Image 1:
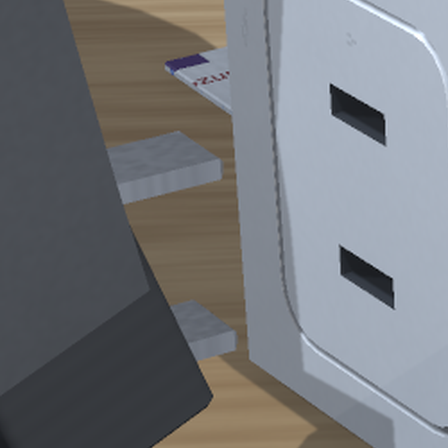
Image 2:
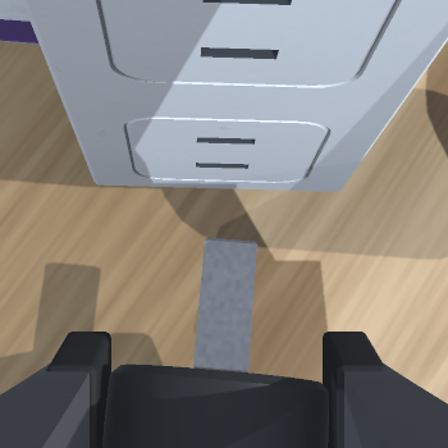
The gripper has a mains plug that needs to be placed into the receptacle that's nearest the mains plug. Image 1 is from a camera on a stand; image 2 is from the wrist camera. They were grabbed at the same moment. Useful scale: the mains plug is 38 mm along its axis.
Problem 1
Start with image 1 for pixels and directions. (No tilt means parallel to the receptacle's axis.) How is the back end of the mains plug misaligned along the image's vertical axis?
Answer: Tilted up
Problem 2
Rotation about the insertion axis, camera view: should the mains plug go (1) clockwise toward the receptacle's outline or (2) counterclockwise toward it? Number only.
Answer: 1
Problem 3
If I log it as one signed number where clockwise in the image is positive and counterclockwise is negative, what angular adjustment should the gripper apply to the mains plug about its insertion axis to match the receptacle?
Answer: 2°
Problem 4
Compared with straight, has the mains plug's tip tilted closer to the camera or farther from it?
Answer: Closer to the camera.
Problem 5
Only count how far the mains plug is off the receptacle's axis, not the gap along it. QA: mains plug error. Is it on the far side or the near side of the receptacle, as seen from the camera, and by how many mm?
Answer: Near side, 1.3 mm
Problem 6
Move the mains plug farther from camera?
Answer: Yes
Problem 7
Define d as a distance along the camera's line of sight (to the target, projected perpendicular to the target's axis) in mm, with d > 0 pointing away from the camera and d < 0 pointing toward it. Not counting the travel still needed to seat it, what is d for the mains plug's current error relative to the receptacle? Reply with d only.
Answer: -1.3
